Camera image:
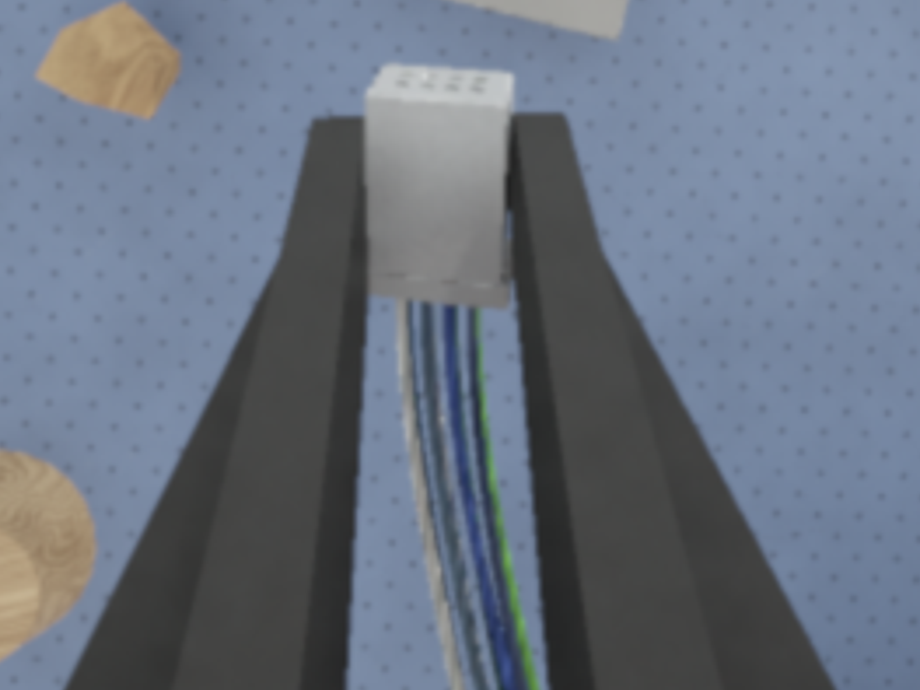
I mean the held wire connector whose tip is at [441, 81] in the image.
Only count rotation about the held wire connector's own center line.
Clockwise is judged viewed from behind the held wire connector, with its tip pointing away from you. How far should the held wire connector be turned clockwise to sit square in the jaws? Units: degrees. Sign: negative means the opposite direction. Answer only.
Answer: 9
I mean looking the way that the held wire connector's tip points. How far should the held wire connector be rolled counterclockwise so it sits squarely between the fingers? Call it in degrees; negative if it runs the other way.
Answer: -9
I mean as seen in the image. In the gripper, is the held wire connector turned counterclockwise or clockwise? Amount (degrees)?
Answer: Clockwise, 9 degrees
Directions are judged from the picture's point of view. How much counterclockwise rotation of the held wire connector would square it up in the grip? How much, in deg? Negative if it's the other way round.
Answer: 9
